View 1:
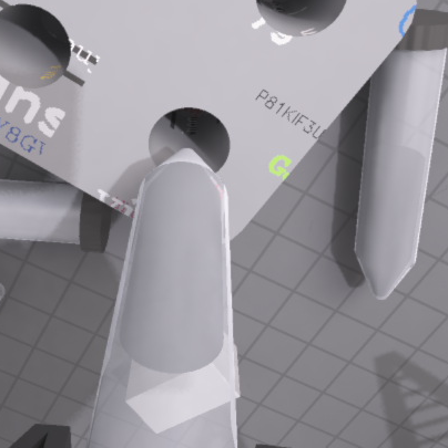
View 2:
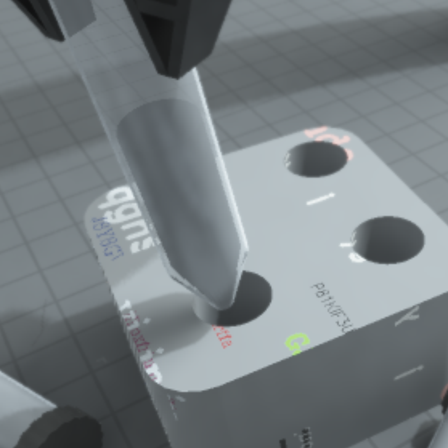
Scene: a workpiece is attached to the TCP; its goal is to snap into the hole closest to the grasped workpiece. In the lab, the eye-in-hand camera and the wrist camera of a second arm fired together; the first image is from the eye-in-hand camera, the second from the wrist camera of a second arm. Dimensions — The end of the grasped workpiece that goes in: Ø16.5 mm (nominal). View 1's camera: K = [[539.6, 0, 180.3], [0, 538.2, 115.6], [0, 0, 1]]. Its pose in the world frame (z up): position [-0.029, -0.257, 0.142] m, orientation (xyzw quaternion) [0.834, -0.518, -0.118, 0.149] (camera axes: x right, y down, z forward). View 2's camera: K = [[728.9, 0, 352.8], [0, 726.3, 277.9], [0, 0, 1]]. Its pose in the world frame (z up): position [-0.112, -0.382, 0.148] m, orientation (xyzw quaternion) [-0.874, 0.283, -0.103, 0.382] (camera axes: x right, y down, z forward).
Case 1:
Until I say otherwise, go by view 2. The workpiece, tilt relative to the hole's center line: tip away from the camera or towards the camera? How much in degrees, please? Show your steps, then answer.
If it were straight, the workpiece would be seen about 46° from end-on
It's seen about 42° from end-on
Its rear end leans 46 - 42 = 4° towards the camera, so its tip points away from the camera
Answer: away, 4 deg

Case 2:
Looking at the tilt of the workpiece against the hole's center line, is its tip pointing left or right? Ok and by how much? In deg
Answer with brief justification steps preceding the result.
Tip at [223, 302]
50 mm back along its center line: [151, 103]
If it were straight, that would be at [175, 87]
The difference has a component of 26.3 px left
At about 6.35 px/mm, that's 26.3 / 6.35 = 4.1 mm
Its rear end leans asin(4.1 / 50) = 5° that way, so its tip points right
Answer: right, 5 deg

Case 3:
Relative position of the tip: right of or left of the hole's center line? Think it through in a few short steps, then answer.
Tip at [223, 302], hole at [232, 297]
Gap along the axis ≈ 0.4 mm
Pushed straight in, it lands at [223, 303]
Its miss has a component of 9.7 px left
Scale that way ≈ 4.81 px/mm
Offset = 9.7 / 4.81 = 2.0 mm
Answer: left

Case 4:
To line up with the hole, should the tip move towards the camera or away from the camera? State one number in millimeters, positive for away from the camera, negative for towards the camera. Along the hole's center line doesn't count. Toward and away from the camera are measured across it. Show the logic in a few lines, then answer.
View 2: tip at [223, 302], hole at [232, 297]
View 1: tip at [186, 156], hole at [189, 145]
Let g be the gap along the axis, d the offset away from view 2's camera, and s the offset to the right in view 2
s ≈ -2.0 mm
In view 2 it looks -0.6 mm out along the axis: 0.72 g + 0.69 d + 0.01 s = -0.6
In view 1 it looks 2.3 mm out along the axis: 0.42 g - 0.61 d - 0.67 s = 2.3
Solving: g = 0.4 mm, d = -1.3 mm
Answer: 1.3

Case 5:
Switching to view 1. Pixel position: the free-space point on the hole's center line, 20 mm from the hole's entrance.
[185, 193]

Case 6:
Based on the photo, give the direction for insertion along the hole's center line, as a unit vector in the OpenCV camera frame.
[0.04, -0.37, 0.93]

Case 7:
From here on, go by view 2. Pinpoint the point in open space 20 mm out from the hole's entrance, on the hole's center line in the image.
[217, 224]

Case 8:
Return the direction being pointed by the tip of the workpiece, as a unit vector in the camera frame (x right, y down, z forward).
[0.10, 0.66, 0.75]

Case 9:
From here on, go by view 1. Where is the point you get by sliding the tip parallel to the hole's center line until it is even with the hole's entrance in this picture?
[186, 155]

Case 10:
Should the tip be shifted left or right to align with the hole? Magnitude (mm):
right, 0.4 mm
